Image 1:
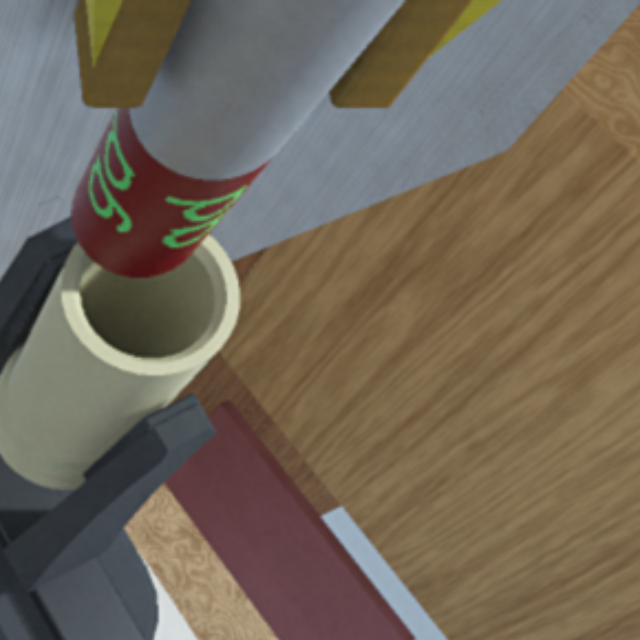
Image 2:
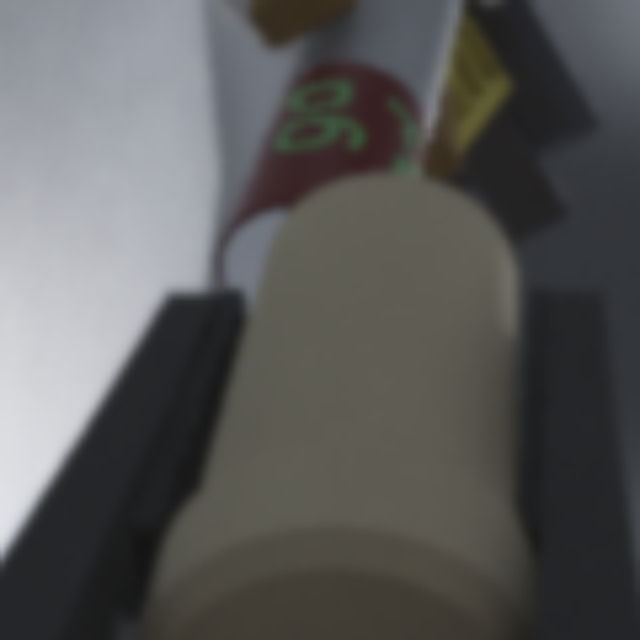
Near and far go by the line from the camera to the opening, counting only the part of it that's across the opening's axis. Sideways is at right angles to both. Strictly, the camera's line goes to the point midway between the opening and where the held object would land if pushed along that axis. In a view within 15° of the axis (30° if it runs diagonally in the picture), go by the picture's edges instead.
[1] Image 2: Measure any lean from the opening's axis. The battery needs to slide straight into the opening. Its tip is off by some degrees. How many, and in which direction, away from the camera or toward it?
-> 6 degrees, away from the camera.

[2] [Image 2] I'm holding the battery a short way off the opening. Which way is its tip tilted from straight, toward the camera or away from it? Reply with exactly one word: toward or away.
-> away

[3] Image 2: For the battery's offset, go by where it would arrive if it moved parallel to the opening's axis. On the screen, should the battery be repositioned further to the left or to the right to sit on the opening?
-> It should be repositioned further to the right.

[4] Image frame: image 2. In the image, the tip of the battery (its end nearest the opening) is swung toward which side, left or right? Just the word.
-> left

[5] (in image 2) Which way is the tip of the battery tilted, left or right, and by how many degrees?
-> Left, 4 degrees

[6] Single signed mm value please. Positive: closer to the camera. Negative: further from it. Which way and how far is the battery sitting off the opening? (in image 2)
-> -3.8

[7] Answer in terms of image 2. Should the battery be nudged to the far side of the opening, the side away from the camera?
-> No
